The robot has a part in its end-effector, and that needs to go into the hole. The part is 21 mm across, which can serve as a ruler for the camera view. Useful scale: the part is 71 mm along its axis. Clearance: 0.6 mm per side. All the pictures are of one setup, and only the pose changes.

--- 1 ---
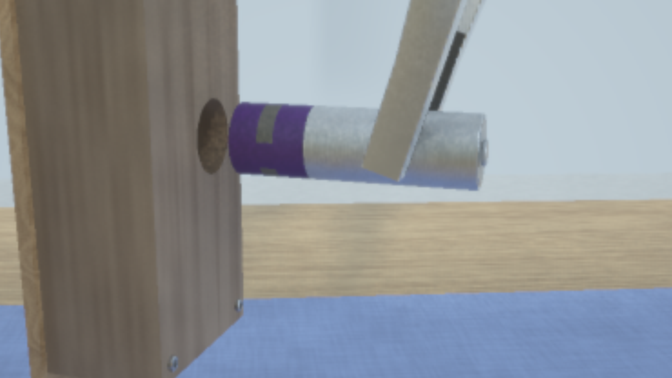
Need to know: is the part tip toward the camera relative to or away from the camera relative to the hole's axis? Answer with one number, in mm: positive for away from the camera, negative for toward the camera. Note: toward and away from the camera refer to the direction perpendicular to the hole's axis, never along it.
0.0
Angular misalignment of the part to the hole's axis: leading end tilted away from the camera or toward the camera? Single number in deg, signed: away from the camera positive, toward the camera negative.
0
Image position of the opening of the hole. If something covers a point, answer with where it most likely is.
(213, 136)
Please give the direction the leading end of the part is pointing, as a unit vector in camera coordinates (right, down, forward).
[-0.96, -0.08, 0.26]

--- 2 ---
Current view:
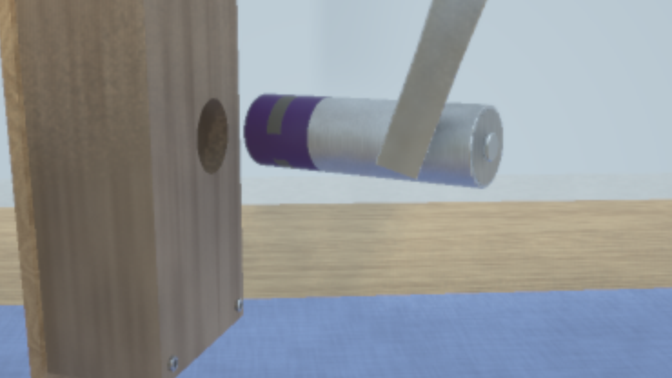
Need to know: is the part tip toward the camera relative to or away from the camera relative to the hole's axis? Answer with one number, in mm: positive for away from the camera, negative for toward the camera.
2.9
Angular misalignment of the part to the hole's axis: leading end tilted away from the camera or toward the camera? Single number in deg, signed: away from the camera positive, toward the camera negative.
17
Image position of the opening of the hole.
(213, 136)
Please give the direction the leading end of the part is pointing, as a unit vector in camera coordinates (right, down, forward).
[-0.84, -0.12, 0.53]

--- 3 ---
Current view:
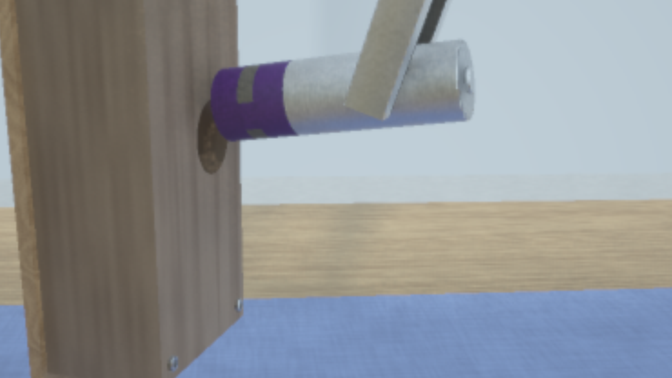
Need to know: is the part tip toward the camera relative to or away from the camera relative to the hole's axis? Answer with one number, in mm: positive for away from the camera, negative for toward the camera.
-2.8
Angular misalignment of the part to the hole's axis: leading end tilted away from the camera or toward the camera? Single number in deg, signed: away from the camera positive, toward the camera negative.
6
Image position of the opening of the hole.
(213, 136)
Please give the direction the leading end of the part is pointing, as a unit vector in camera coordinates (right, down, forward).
[-0.93, 0.04, 0.37]
